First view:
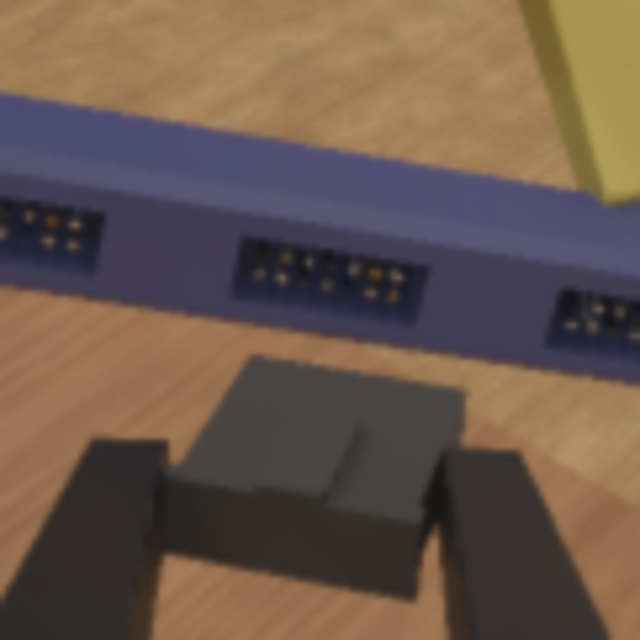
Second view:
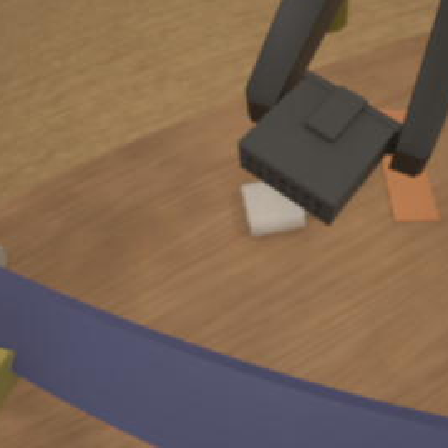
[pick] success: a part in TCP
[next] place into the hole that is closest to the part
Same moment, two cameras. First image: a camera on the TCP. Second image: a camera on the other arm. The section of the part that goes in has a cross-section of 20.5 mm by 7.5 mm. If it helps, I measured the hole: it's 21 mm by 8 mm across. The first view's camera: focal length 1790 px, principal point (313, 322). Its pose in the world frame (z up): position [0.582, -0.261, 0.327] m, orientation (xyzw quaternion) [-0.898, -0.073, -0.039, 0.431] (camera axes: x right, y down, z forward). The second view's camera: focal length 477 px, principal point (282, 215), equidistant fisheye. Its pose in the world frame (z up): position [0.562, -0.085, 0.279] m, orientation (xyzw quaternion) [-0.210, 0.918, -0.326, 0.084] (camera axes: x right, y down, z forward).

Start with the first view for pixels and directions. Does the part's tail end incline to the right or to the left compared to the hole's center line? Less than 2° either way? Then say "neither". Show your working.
Leading end at (356, 404)
20 mm back along its center line: (294, 524)
If it were straight, that would be at (371, 534)
The difference has a component of 75.3 px to the left
At about 12.04 px/mm, that's 75.3 / 12.04 = 6.3 mm
Its tail end leans asin(6.3 / 20) = 18° that way, so its leading end points to the right
Answer: Left

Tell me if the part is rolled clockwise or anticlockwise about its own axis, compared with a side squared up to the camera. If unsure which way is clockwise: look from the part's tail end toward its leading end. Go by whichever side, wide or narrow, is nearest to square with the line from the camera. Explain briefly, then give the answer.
Across its leading end, its midline runs from (251, 386) to (465, 422)
Square to the camera, that would run from (258, 353) to (455, 455)
So it's rolled about 21° anticlockwise
Answer: Anticlockwise

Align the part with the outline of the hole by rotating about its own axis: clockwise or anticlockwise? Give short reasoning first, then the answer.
Across its leading end, its midline runs from (251, 386) to (465, 422)
Matched to the hole, that would run from (253, 369) to (462, 439)
So it's rolled about 10° anticlockwise
Answer: Clockwise

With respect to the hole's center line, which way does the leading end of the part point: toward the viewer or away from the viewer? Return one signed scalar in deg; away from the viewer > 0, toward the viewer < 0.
3

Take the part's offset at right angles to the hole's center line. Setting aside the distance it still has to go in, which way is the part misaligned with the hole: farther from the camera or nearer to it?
Nearer

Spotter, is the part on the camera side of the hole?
Yes
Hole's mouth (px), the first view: (329, 282)
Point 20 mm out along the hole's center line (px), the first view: (339, 379)
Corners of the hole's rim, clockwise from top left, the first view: (241, 235), (431, 266), (415, 328), (228, 299)
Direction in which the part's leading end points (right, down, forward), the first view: [0.28, -0.46, 0.84]
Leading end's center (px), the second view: (282, 185)
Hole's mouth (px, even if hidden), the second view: (222, 361)
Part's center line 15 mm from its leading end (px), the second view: (331, 132)
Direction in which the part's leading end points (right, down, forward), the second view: [-0.61, 0.70, -0.38]
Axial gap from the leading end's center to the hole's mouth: 31.3 mm
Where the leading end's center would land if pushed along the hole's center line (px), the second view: (214, 353)
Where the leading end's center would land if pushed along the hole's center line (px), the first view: (339, 247)

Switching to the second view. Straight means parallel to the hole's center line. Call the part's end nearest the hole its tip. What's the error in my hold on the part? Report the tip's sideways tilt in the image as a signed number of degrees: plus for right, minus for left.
-18°

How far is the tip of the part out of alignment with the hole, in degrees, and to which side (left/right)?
18 degrees, left

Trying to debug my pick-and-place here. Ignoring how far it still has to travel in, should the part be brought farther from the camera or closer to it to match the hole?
Farther

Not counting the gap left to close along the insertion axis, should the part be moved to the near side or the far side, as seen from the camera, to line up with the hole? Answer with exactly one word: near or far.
far
